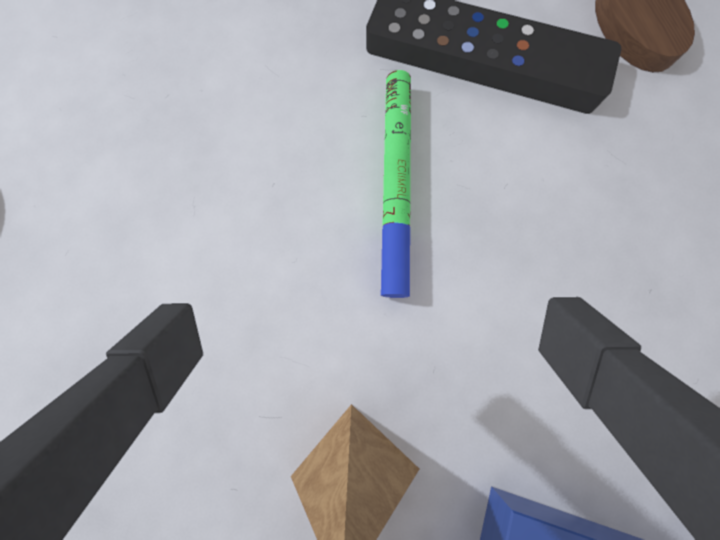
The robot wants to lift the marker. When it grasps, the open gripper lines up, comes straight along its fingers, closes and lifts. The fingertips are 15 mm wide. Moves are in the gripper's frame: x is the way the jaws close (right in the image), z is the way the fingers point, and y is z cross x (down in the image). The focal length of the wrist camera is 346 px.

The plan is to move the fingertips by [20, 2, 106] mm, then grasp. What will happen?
It's held firmly, and lifts cleanly.

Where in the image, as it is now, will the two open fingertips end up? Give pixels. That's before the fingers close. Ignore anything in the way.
[317, 231] and [488, 228]

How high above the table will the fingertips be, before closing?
11 mm
